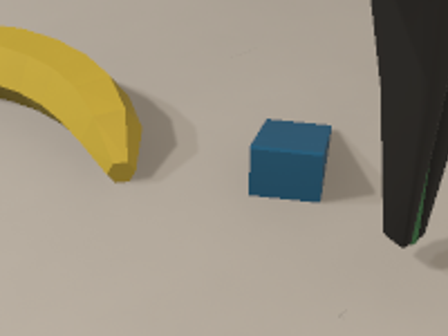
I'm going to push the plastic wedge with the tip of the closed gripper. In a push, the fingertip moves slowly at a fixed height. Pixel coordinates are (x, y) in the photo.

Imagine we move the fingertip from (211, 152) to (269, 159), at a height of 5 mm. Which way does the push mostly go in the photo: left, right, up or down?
right

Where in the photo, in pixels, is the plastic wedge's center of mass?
(290, 155)

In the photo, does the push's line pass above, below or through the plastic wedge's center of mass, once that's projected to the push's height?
Through it

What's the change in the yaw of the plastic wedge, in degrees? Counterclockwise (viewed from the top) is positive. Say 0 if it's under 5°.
0
